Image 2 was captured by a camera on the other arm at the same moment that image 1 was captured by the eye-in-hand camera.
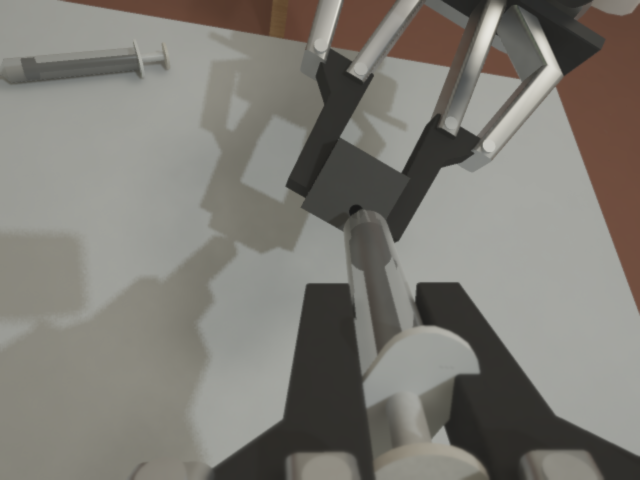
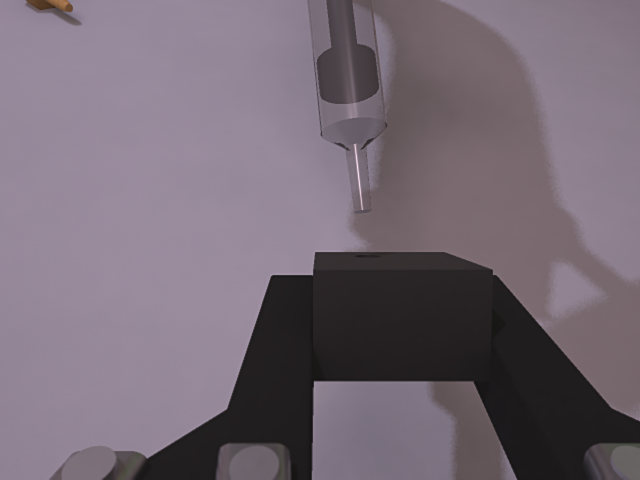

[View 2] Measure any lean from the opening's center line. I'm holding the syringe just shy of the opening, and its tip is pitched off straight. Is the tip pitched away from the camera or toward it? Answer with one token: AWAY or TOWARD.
TOWARD
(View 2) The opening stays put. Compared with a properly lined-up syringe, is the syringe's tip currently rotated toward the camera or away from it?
The tip is rotated 12° toward the camera.
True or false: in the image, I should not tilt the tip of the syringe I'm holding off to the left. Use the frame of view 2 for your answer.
False
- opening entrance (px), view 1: (356, 211)
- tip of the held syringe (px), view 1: (362, 214)
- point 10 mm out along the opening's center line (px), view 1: (359, 214)
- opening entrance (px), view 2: (367, 256)
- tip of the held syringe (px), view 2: (362, 211)
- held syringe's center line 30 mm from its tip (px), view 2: (344, 51)
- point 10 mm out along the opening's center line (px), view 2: (368, 199)
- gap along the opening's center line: 8 mm
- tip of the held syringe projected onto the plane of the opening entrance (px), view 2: (362, 256)
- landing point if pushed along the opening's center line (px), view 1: (359, 211)
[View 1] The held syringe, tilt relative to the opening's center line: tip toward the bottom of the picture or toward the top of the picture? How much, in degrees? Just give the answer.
up, 13 degrees
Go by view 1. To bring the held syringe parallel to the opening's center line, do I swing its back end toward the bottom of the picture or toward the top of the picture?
up
